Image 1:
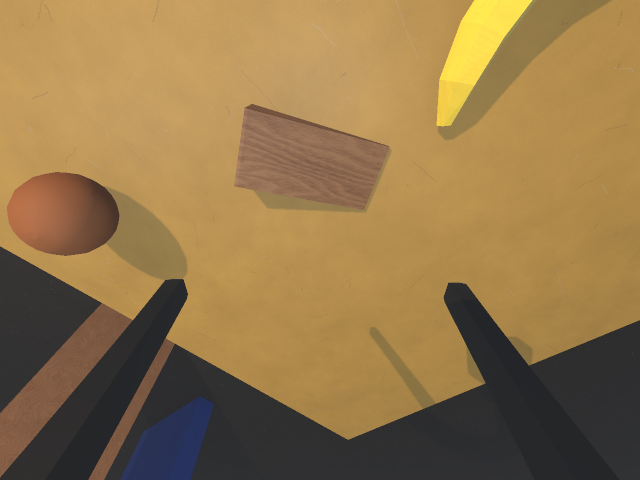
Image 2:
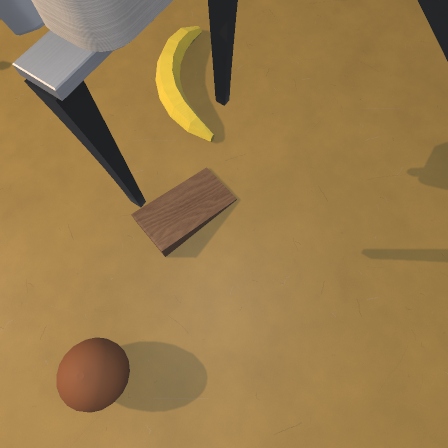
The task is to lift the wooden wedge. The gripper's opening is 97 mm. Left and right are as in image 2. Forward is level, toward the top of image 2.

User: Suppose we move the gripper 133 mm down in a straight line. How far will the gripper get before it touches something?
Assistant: About 106 mm
